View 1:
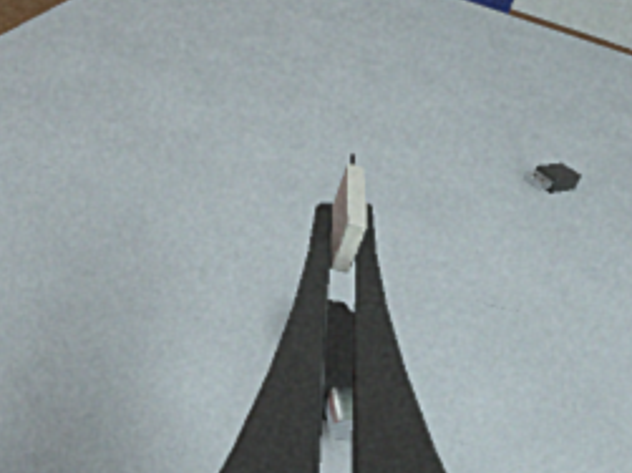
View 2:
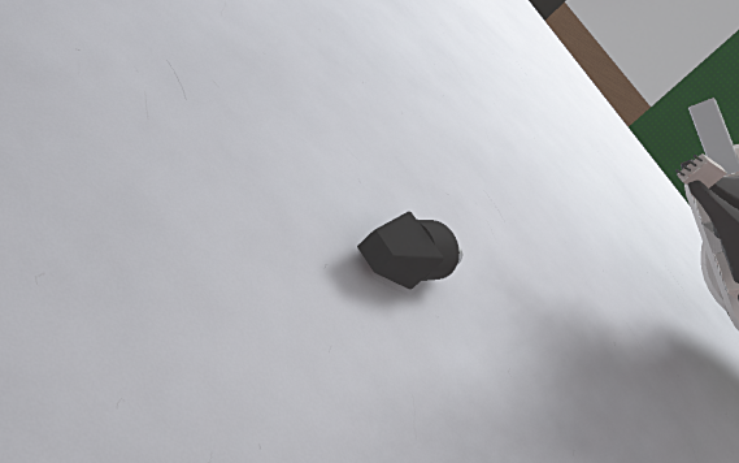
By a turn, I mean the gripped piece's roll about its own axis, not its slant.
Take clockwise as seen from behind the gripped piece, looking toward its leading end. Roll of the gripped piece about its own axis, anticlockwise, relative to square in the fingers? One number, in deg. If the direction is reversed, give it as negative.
-18.7

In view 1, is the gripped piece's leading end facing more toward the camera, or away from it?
Away

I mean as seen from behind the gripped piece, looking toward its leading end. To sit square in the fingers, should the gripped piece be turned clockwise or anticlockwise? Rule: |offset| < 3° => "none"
Anticlockwise

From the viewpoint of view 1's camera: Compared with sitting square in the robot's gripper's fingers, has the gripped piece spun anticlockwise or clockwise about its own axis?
Clockwise

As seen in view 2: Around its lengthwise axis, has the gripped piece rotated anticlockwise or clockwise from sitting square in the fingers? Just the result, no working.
Anticlockwise
